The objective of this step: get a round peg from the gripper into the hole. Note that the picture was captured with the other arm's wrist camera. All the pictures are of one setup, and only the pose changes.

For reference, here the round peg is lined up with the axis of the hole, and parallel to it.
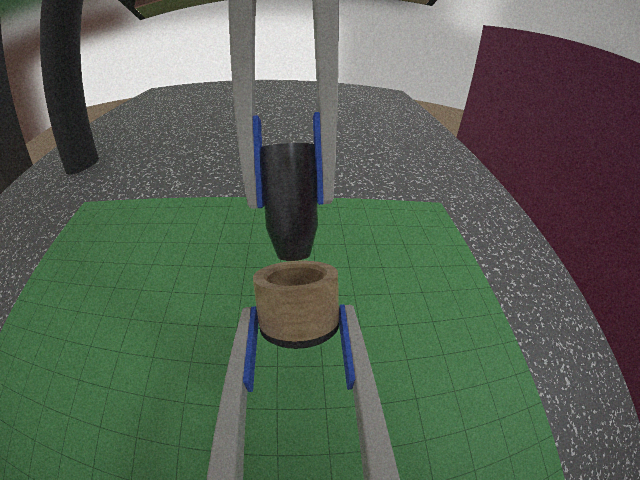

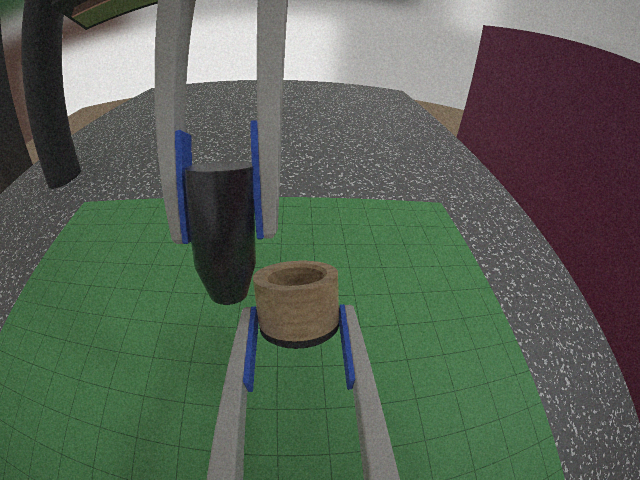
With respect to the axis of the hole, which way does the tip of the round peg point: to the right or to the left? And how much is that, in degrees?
left, 3.3 degrees
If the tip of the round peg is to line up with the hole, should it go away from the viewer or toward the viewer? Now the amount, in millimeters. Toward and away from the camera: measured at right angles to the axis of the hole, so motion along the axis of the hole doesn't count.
away, 17 mm
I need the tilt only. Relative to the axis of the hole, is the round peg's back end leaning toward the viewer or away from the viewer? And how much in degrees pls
toward, 9.9 degrees
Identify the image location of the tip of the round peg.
(228, 293)
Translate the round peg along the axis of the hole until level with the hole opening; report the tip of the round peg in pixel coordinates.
(229, 297)
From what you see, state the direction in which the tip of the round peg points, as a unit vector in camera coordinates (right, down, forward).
[-0.05, 0.92, 0.38]
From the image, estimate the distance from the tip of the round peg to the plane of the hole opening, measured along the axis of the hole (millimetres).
1 mm

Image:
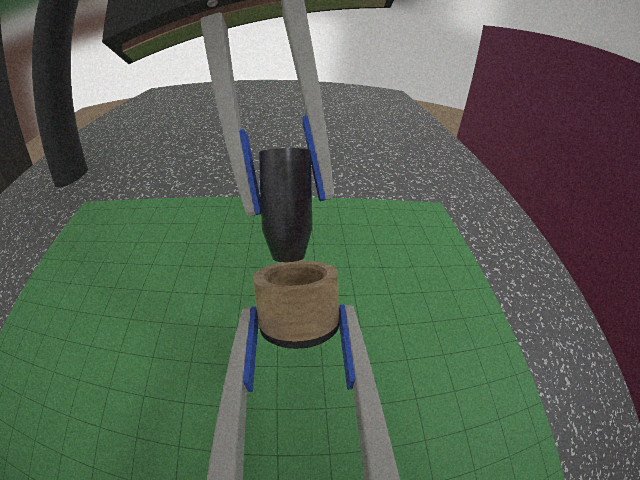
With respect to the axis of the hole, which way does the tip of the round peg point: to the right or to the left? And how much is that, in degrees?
left, 1.5 degrees
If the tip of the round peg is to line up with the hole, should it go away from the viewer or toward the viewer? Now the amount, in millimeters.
toward, 3 mm
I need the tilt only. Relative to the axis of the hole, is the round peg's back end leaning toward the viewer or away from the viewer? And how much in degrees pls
away, 1.6 degrees
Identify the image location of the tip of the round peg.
(288, 257)
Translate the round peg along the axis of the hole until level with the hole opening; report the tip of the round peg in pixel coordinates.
(289, 271)
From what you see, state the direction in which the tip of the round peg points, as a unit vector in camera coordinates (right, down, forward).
[0.02, 0.98, 0.20]
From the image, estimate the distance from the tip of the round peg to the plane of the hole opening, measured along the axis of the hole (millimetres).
6 mm
